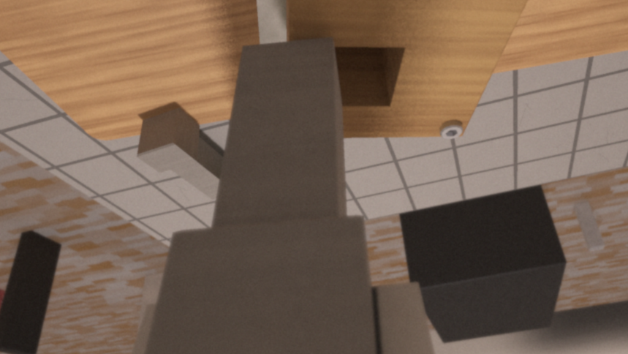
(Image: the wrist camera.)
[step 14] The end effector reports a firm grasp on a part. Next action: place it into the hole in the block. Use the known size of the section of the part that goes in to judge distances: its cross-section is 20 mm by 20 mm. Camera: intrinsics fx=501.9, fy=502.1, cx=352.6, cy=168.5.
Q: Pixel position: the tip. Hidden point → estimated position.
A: (295, 75)
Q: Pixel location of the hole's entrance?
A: (354, 78)
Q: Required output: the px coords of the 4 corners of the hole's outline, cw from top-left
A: (313, 46), (405, 47), (390, 106), (310, 106)
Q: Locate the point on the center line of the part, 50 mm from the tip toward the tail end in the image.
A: (286, 259)
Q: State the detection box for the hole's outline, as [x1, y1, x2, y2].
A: [310, 46, 405, 106]
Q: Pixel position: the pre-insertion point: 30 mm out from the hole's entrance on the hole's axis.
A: (367, 183)
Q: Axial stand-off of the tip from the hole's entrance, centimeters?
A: 0.22 cm
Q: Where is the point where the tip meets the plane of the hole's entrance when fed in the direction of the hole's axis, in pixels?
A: (295, 68)
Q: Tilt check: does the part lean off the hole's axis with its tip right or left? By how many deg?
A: Right, 2°
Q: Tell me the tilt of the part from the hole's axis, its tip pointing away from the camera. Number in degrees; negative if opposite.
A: 10
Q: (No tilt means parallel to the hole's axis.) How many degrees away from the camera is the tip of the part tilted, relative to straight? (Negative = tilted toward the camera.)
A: 10°
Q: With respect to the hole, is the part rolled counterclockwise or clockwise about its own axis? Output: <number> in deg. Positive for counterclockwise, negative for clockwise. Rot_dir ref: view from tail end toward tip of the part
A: 10
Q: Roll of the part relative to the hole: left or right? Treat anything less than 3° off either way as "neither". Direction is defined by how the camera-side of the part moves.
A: Left
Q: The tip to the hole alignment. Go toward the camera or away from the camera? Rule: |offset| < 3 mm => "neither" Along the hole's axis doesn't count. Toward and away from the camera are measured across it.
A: Away
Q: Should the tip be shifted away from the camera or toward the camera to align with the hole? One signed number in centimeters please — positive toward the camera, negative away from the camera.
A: -0.51
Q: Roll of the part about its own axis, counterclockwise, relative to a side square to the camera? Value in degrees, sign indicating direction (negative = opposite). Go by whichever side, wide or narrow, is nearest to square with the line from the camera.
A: 12
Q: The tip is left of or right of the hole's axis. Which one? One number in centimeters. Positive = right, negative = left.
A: -1.42
